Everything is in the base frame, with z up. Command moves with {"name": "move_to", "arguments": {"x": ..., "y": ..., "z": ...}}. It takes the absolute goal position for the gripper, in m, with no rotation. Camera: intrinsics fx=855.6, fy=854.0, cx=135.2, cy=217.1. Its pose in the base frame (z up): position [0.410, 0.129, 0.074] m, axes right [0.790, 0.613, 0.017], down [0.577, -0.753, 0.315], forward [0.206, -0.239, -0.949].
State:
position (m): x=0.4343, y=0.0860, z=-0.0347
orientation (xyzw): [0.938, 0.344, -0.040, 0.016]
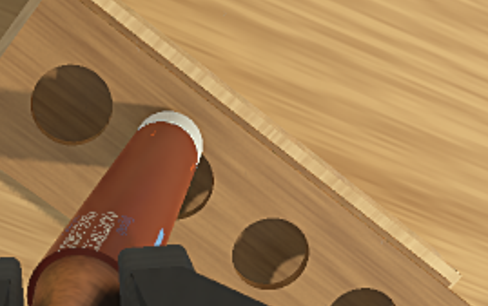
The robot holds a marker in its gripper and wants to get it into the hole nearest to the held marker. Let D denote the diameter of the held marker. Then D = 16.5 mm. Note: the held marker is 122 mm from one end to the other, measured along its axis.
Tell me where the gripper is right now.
x=0.4343, y=0.0860, z=-0.0347
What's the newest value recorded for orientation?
[0.938, 0.344, -0.040, 0.016]
